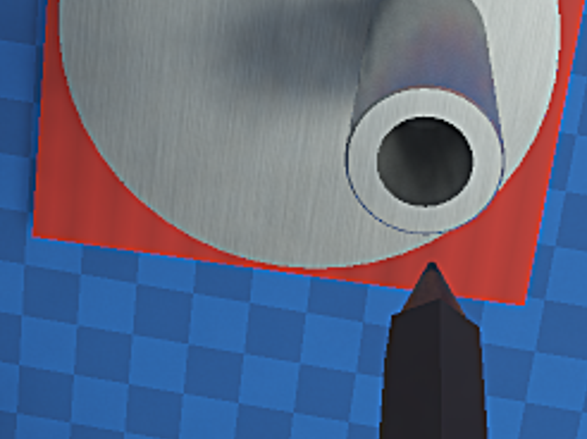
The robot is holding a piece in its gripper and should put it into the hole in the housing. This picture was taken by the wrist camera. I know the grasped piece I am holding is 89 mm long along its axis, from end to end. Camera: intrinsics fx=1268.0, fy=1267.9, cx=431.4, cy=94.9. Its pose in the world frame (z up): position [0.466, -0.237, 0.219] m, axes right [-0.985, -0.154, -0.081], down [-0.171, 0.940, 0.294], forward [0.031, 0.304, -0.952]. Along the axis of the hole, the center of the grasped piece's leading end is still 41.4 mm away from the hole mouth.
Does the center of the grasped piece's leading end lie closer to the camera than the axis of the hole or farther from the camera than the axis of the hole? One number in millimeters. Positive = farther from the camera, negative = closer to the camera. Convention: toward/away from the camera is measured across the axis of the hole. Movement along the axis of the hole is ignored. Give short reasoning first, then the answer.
Leading end at x=431, y=265, hole at x=425, y=162
Gap along the axis ≈ 41.4 mm
Pushed straight in, it lands at x=431, y=125
Its miss has a component of 37.1 px closer to the camera
Scale that way ≈ 7.3 px/mm
Offset = 37.1 / 7.3 = 5.1 mm
Final answer: -5.1
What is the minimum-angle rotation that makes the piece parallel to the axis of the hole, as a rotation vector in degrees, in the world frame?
[0, 0, 0]
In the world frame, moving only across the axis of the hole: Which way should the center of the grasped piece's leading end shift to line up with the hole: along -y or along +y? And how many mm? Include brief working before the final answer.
Move right ≈ -0.9 mm, along [-0.99, -0.15, -0.08]
Move farther from the camera ≈ 5.1 mm, along [-0.15, 0.99, -0.01]
y: -0.9 × -0.15 + 5.1 × 0.99 = 5.2 mm
Final answer: 5.2 mm +y
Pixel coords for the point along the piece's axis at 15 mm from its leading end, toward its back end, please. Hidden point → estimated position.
x=431, y=341
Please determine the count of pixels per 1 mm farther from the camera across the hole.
7.2
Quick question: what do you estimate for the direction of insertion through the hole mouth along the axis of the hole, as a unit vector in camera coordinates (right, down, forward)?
[0.00, -0.31, 0.95]
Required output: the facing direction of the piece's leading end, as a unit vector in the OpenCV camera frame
[0.00, -0.31, 0.95]
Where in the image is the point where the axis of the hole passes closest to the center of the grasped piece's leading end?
x=422, y=312
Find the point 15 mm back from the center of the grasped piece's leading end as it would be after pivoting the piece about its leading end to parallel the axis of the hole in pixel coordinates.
x=431, y=341
